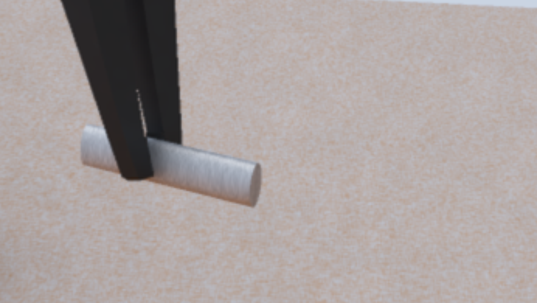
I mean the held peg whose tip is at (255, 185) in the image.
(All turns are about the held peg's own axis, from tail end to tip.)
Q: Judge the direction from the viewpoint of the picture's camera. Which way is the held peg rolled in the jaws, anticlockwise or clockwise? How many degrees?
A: 11 deg clockwise
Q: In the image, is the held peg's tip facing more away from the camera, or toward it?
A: toward
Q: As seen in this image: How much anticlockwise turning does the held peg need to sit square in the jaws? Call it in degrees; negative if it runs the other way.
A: 11
